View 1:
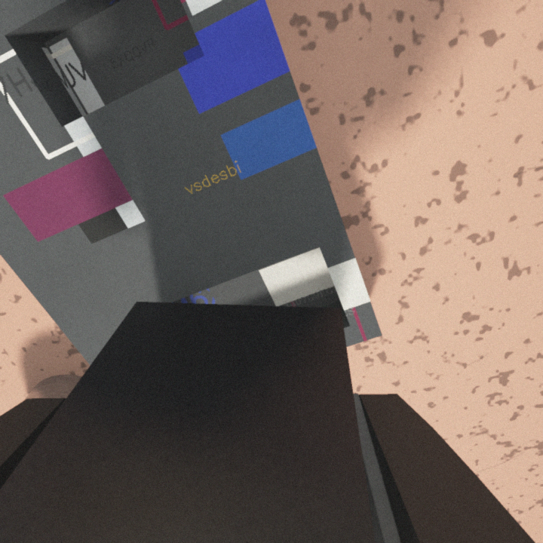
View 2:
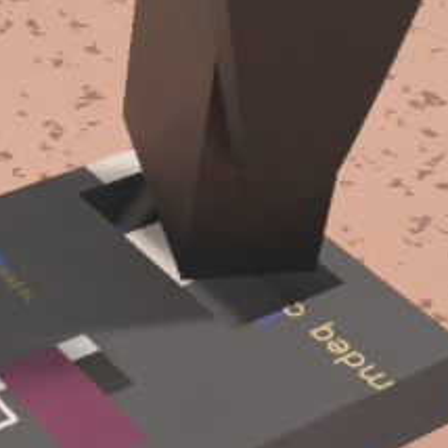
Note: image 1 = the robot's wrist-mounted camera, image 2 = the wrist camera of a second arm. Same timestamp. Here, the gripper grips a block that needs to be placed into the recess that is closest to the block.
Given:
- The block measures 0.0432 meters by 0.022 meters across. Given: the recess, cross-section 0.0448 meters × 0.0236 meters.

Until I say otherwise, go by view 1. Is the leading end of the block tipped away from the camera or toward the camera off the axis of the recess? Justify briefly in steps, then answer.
Leading end at (239, 345)
30 mm back along its center line: (209, 473)
If it were straight, that would be at (224, 469)
The difference has a component of 6.1 px away from the camera
At about 4.3 px/mm, that's 6.1 / 4.3 = 1.4 mm
Its tail end leans asin(1.4 / 30) = 3° that way, so its leading end points toward the camera
Final answer: toward
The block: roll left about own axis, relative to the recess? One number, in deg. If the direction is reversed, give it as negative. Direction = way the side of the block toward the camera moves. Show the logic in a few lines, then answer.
Across its leading end, its midline runs from (145, 341) to (337, 349)
Matched to the recess, that would run from (158, 368) to (332, 319)
So it's rolled about 22° right
Final answer: -22
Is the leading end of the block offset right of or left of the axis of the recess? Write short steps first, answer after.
Leading end at (239, 345), recess at (250, 318)
Gap along the axis ≈ 10.9 mm
Pushed straight in, it lands at (242, 318)
Its miss has a component of 7.5 px left
Scale that way ≈ 4.01 px/mm
Offset = 7.5 / 4.01 = 1.9 mm
Final answer: left
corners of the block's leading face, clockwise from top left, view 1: (136, 301), (340, 308), (333, 386), (153, 377)
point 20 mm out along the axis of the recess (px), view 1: (245, 374)
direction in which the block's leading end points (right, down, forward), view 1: [0.08, -0.48, 0.88]
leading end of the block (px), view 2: (214, 189)
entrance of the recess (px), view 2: (207, 236)
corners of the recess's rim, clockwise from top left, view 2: (77, 193), (185, 155), (345, 283), (232, 330)
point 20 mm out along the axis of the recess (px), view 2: (215, 136)
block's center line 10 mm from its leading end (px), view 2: (222, 141)
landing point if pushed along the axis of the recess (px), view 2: (209, 243)
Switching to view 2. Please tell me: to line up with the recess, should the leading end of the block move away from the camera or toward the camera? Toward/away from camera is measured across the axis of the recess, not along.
away
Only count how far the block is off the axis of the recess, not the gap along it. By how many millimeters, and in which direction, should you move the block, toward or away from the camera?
1.8 mm away from the camera
